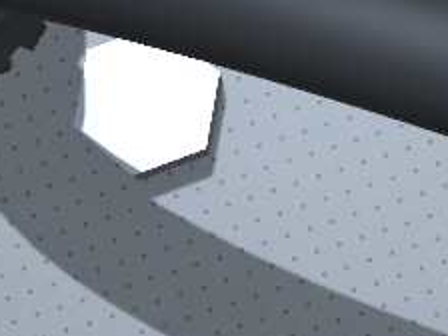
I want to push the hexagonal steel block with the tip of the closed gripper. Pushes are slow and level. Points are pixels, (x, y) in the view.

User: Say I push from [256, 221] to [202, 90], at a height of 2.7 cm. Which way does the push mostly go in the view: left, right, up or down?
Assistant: up

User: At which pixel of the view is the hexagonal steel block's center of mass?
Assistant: [149, 103]

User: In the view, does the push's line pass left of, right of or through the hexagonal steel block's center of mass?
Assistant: Right of it

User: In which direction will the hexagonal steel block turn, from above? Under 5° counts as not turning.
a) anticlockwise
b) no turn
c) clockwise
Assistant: a
